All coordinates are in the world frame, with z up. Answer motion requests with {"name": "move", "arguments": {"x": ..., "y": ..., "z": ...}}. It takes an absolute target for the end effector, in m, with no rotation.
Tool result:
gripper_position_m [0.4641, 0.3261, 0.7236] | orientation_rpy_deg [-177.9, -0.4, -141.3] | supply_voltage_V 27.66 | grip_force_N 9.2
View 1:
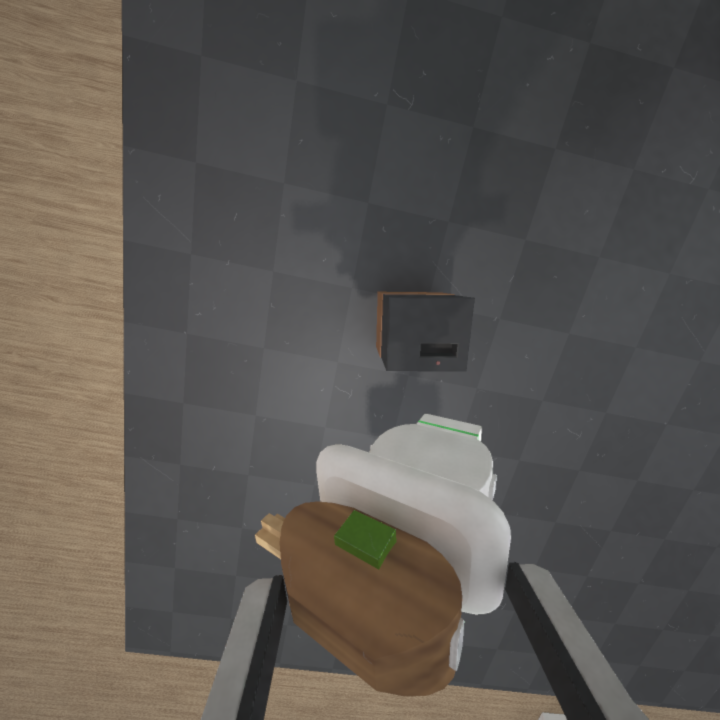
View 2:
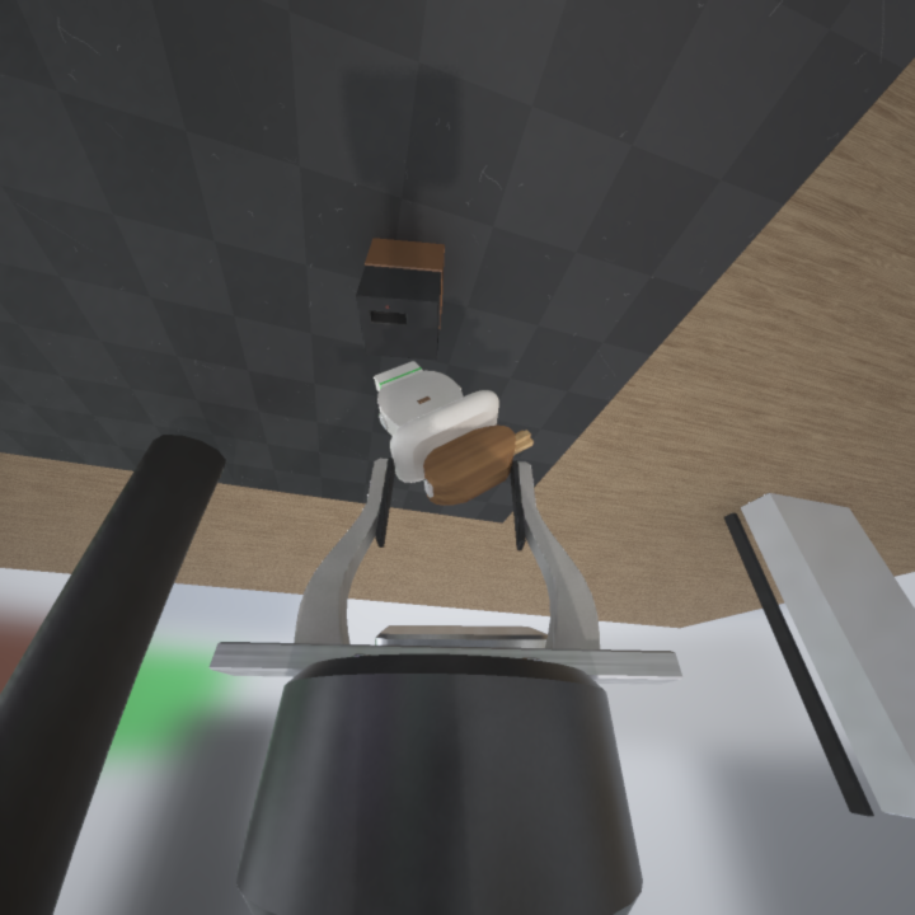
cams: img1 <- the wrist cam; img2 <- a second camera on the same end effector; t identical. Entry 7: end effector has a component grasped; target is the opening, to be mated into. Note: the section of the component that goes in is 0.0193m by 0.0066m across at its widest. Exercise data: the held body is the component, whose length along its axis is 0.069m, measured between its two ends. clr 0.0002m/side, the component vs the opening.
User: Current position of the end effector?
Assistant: [0.4641, 0.3261, 0.7236]
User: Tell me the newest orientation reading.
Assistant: [-177.9, -0.4, -141.3]
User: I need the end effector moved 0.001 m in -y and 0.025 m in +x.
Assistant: {"name": "move", "arguments": {"x": 0.4891, "y": 0.3251, "z": 0.7236}}
